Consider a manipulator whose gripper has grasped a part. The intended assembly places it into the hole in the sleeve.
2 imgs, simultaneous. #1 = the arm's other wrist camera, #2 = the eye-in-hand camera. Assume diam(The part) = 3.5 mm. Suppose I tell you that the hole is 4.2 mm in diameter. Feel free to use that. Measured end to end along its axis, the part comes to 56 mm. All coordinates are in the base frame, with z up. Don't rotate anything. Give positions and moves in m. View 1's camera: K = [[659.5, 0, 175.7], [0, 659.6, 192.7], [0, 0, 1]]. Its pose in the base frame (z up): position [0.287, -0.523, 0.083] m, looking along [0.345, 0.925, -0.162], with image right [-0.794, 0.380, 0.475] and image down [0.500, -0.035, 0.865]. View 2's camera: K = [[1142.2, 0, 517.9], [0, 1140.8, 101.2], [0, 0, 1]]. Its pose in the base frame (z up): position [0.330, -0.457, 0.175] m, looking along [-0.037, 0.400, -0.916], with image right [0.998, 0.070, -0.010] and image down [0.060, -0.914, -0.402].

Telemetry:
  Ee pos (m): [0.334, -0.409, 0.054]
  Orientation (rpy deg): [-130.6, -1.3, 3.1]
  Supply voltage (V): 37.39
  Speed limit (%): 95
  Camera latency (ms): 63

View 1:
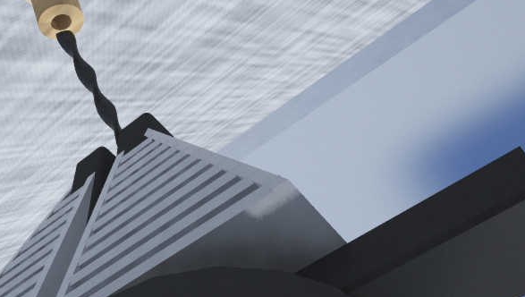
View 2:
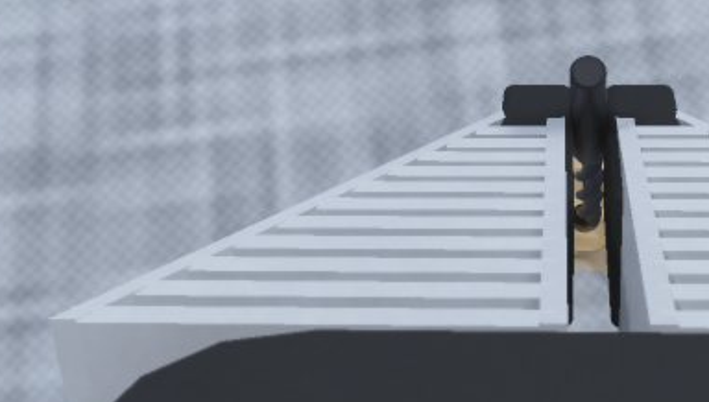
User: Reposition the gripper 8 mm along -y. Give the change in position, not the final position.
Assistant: [0.000, -0.008, 0.000]
